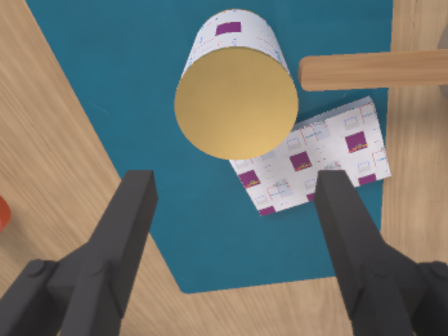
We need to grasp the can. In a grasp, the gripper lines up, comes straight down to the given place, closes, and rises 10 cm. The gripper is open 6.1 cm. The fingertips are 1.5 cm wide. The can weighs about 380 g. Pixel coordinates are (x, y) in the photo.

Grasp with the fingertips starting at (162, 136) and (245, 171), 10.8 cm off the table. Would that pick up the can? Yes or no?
No
